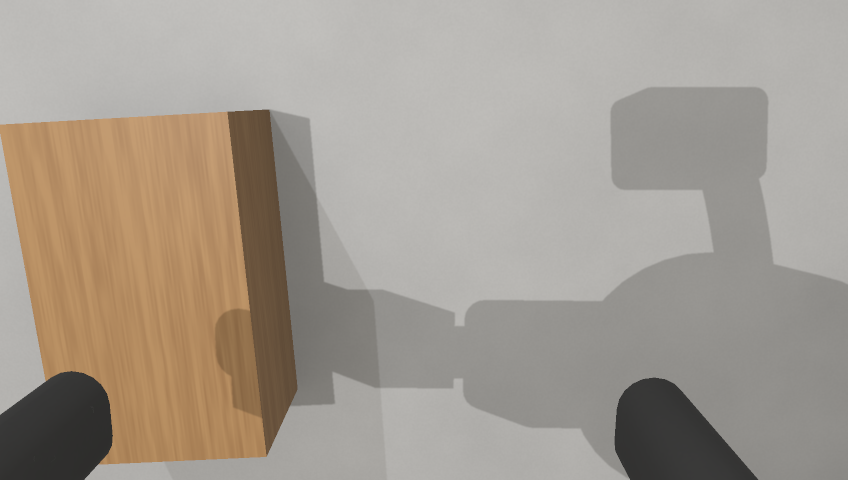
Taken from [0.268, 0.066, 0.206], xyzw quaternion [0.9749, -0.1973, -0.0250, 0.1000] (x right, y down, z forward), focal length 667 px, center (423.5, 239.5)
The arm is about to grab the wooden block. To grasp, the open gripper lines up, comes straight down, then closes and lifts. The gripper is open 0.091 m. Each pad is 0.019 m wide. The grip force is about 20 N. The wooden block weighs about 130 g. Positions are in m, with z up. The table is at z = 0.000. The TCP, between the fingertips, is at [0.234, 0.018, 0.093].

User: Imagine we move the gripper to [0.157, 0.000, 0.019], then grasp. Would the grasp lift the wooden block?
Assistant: No.

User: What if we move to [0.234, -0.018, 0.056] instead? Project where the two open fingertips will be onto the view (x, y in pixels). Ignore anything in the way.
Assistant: [254, 470] and [622, 475]

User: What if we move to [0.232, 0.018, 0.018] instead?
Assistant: [228, 299] and [538, 302]

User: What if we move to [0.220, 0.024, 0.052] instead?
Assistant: [134, 338] and [505, 342]
